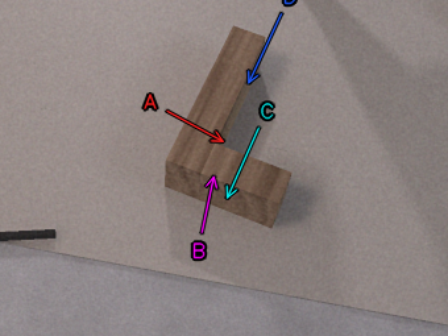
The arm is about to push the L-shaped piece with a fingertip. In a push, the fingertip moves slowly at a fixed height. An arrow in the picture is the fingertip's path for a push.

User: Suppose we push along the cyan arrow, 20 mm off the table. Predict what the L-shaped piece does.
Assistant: It slides, and turns clockwise by about 15° (seen from above).
